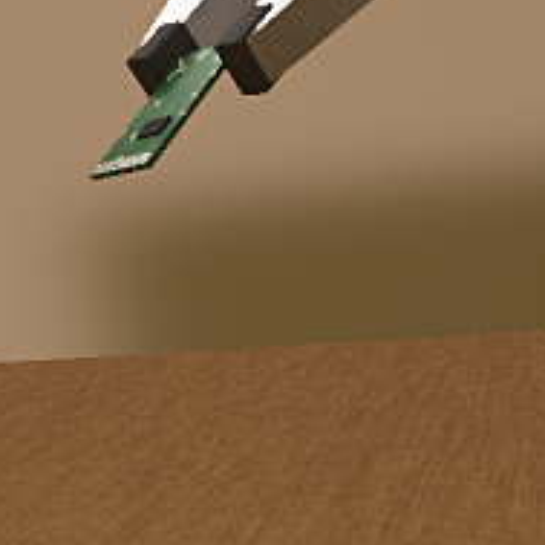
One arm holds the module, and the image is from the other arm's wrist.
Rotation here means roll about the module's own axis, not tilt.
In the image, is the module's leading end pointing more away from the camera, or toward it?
Toward

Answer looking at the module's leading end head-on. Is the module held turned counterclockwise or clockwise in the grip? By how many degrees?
Counterclockwise, 7°

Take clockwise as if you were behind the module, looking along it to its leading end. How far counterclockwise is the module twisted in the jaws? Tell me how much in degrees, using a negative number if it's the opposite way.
-7
